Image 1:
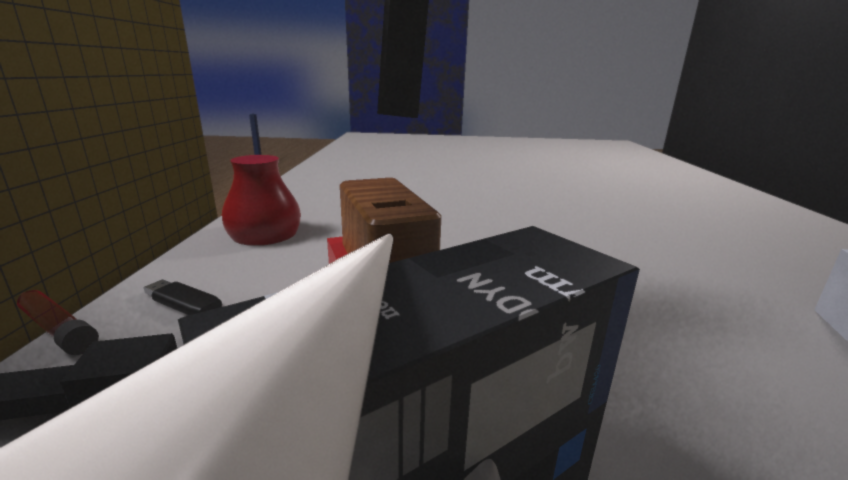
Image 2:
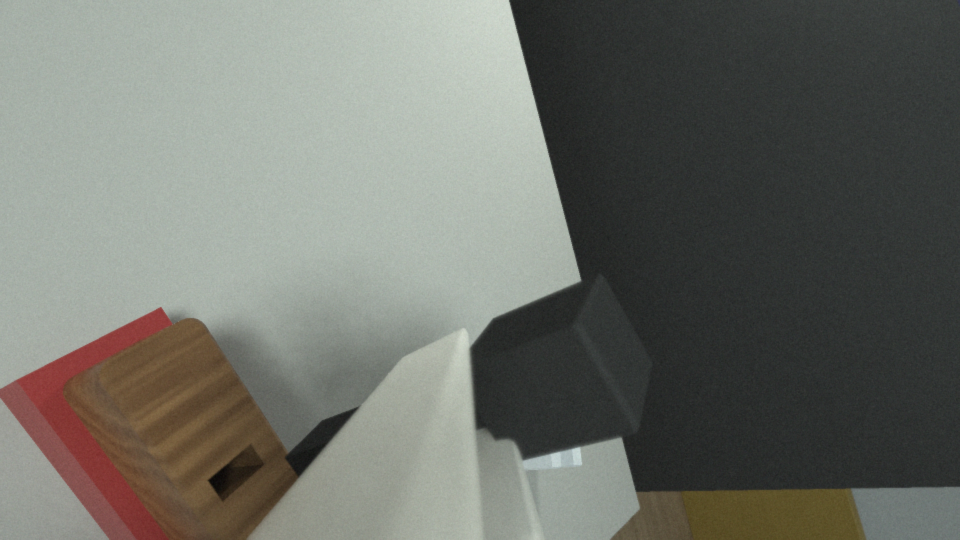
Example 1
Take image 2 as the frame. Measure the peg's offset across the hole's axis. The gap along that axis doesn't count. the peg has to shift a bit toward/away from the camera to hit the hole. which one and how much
toward, 1.5 mm
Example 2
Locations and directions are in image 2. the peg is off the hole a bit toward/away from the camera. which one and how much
away, 1.5 mm
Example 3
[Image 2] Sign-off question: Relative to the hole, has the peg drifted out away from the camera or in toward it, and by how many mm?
Out away from the camera, 1.5 mm
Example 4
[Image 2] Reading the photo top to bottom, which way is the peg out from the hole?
Toward the top
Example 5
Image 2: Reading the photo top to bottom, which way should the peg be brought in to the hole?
Toward the bottom
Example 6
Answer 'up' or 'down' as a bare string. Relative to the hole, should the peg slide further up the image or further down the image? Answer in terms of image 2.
down
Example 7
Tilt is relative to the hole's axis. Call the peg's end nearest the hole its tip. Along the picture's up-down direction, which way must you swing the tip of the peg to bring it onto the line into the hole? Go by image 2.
Upward
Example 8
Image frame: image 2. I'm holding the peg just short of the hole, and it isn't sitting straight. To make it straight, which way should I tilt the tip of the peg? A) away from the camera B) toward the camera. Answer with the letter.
A
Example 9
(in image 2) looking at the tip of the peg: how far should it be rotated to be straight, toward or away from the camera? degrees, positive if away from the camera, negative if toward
+3°
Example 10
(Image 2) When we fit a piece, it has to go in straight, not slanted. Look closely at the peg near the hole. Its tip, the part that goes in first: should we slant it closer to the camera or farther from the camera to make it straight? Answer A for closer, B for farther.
B
